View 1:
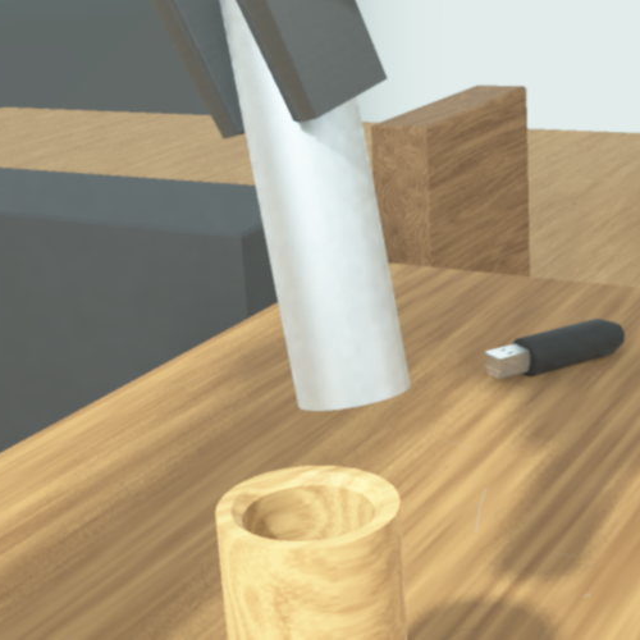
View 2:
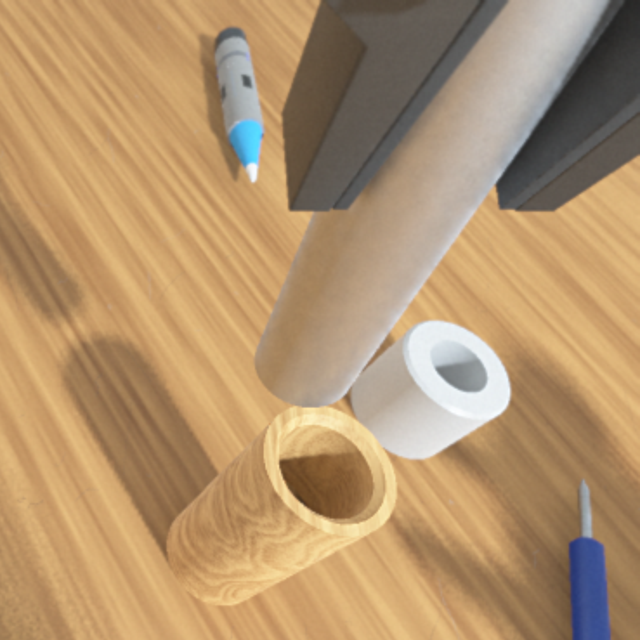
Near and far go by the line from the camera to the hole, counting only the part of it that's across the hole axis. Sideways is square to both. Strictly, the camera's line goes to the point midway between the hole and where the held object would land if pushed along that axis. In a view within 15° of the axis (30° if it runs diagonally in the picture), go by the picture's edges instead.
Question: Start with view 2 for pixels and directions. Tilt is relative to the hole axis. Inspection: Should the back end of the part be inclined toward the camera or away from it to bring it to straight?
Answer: The back end should be inclined 10° away from the camera.
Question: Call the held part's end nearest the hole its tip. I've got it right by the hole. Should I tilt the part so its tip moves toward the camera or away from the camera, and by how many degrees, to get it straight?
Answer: Tip toward the camera, 10°
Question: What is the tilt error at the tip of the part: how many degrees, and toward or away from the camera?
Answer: 10° away from the camera
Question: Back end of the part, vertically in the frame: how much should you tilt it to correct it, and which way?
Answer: 8°, down
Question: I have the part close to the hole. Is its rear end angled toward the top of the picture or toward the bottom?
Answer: Top
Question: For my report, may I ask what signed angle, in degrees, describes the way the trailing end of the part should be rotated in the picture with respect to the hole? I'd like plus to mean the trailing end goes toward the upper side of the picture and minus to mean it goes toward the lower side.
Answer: -8°
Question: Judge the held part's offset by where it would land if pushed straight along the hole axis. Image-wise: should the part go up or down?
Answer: Down
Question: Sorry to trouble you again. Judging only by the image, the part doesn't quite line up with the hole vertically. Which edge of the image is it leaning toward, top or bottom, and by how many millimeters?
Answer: Top, 18.5 mm
